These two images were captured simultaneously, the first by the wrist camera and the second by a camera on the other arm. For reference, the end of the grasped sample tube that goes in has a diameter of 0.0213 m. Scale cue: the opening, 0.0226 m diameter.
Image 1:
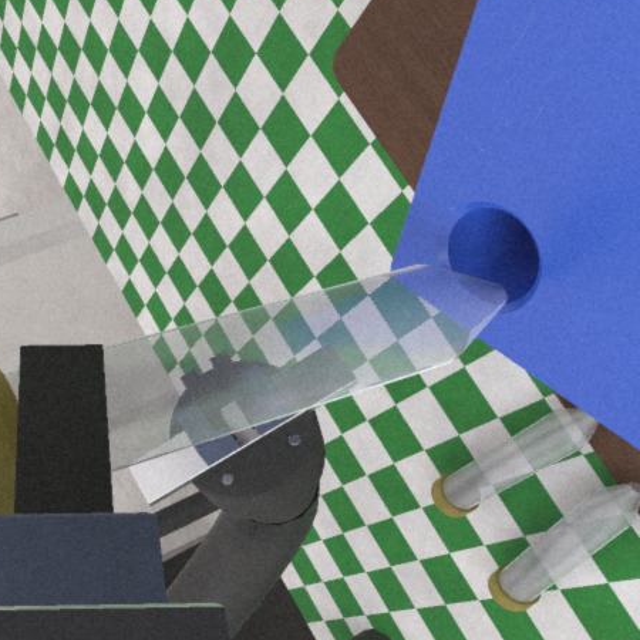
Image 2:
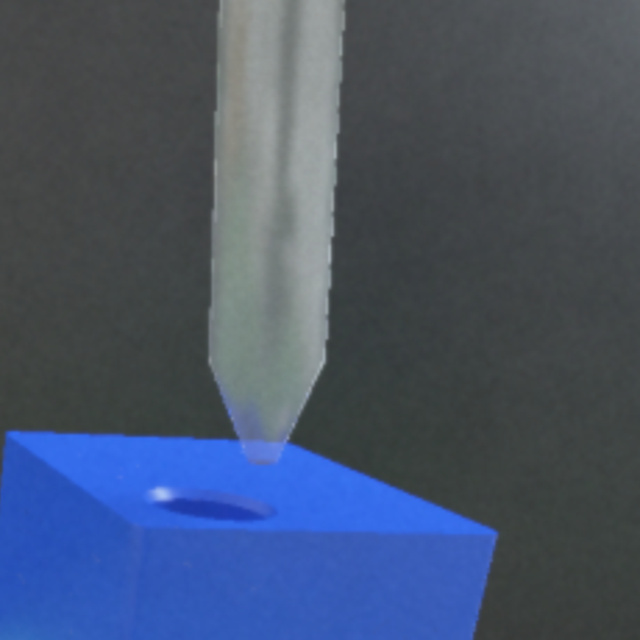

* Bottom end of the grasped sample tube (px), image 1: (495, 295)
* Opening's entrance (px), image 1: (485, 259)
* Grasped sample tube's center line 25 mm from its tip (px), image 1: (404, 322)
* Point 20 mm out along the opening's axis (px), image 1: (421, 288)
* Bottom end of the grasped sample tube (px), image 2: (262, 462)
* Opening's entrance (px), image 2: (209, 503)
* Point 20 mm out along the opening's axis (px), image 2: (225, 400)
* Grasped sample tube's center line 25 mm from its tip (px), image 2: (267, 329)
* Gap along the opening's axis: 8.5 mm
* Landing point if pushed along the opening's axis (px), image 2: (255, 505)
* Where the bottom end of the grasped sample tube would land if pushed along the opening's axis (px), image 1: (522, 282)
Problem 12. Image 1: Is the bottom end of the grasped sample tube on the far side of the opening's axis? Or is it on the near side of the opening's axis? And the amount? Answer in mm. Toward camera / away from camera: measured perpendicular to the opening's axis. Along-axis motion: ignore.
5.6 mm to the near side
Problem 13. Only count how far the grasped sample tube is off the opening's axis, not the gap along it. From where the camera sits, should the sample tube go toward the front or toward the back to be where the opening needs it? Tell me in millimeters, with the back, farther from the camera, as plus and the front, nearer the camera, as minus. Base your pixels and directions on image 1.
+5.6 mm
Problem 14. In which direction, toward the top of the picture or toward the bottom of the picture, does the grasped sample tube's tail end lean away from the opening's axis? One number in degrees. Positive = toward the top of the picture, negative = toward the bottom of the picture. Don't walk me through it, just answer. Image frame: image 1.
7
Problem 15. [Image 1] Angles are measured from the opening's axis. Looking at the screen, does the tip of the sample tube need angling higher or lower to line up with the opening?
Higher
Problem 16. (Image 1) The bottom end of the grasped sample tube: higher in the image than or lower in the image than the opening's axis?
Lower
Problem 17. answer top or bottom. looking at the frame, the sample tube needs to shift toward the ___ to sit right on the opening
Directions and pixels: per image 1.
top
